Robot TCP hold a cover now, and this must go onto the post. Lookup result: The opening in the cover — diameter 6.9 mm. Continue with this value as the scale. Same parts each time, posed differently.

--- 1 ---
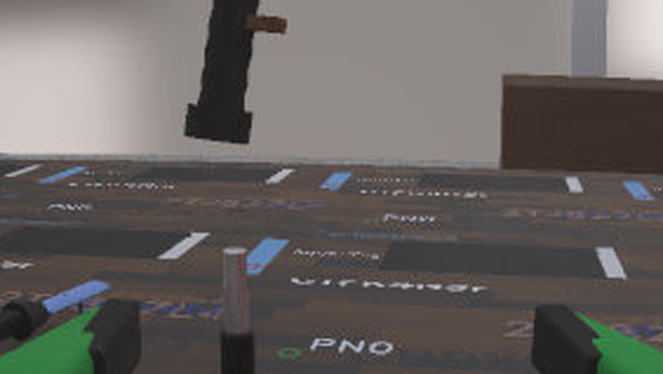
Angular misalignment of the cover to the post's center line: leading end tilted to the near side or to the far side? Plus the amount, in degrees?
near side, 6 degrees
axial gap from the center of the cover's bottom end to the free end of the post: 31.6 mm

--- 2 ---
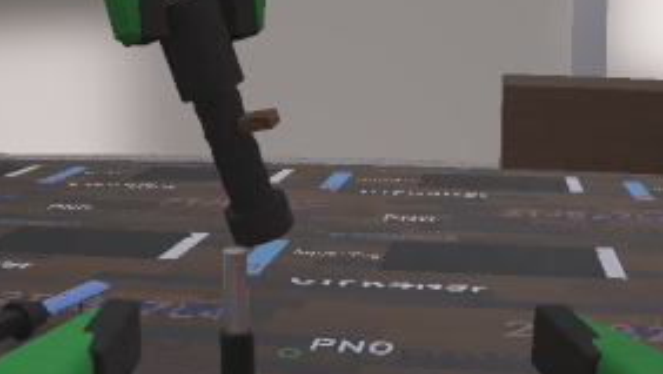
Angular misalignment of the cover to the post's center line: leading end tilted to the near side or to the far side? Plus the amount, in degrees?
far side, 11 degrees
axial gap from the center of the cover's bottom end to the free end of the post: 5.3 mm

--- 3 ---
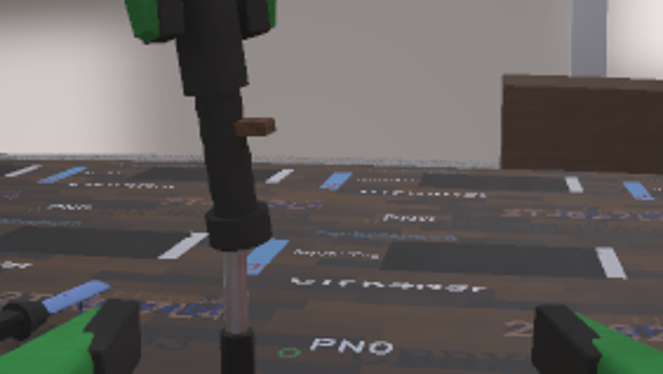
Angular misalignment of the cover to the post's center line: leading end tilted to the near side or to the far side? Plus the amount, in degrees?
far side, 5 degrees
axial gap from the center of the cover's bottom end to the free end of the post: 2.7 mm

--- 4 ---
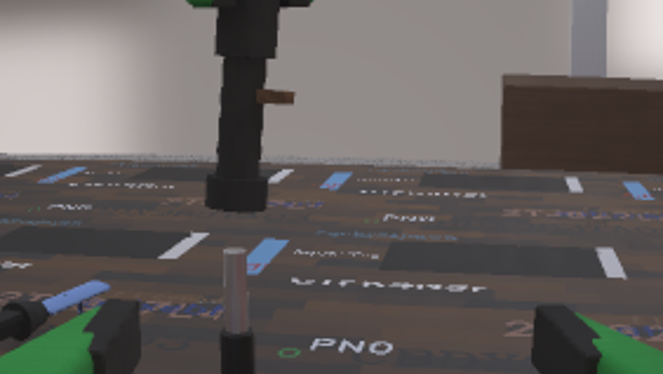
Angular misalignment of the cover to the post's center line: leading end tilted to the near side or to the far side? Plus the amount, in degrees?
near side, 3 degrees
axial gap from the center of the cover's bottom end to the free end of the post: 10.3 mm

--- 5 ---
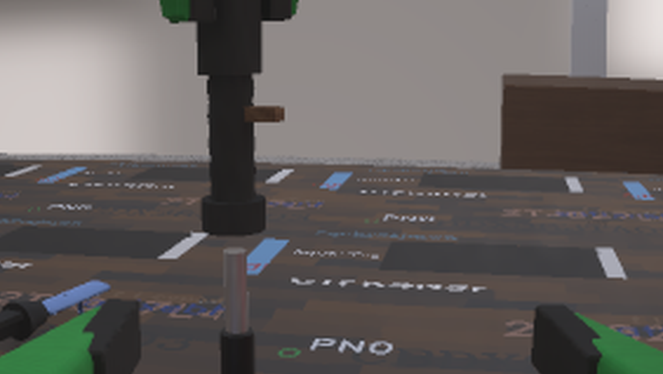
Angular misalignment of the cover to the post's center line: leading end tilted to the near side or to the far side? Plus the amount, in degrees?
0 degrees
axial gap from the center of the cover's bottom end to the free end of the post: 6.1 mm

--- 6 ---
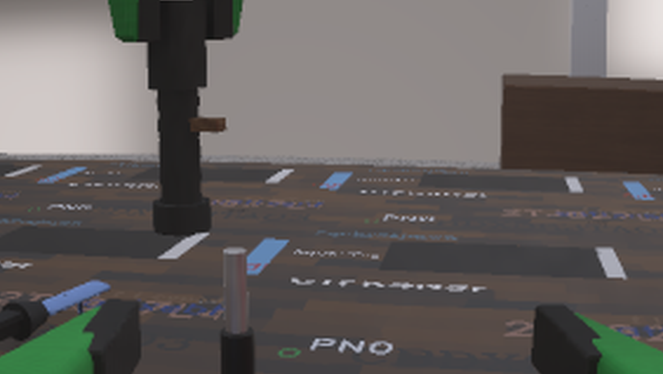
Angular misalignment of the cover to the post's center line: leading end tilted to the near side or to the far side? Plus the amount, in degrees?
0 degrees
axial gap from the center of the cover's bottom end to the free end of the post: 0.9 mm

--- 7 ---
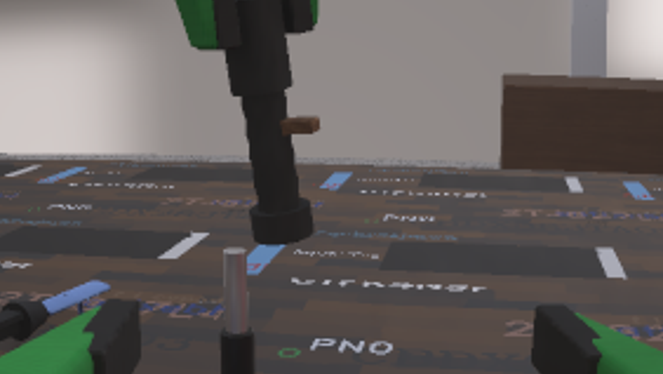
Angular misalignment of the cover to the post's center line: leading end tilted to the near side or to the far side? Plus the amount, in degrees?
far side, 5 degrees
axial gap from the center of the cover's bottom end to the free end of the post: 1.5 mm

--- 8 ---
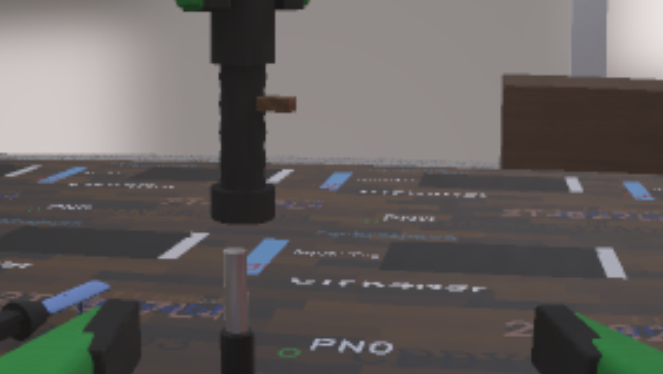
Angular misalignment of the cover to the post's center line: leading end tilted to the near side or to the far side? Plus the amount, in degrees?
far side, 2 degrees
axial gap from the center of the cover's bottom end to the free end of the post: 9.1 mm
